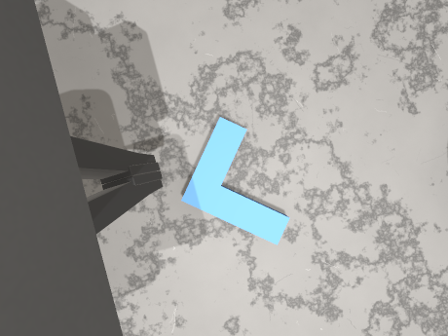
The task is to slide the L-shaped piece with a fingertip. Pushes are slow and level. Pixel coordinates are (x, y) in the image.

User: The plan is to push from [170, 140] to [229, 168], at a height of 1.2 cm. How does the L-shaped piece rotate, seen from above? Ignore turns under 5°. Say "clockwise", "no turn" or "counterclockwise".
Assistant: clockwise
